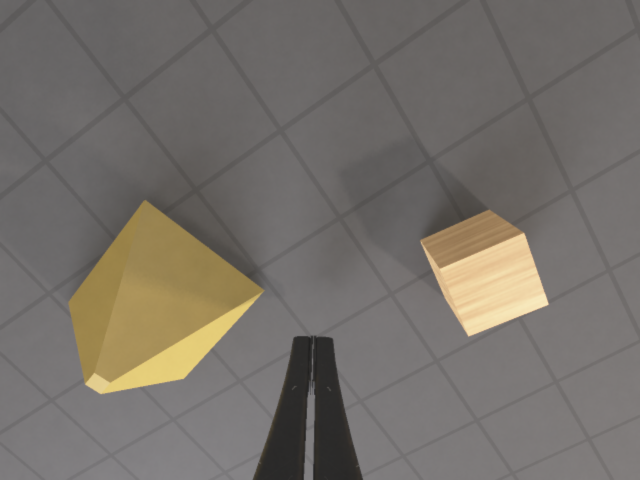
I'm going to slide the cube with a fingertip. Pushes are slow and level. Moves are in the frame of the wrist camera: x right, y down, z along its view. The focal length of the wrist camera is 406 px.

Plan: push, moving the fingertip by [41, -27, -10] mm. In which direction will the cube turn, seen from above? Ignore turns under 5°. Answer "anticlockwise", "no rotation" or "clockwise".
clockwise

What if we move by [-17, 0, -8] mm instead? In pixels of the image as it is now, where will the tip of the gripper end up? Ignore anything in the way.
[252, 348]

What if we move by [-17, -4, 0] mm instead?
[258, 328]
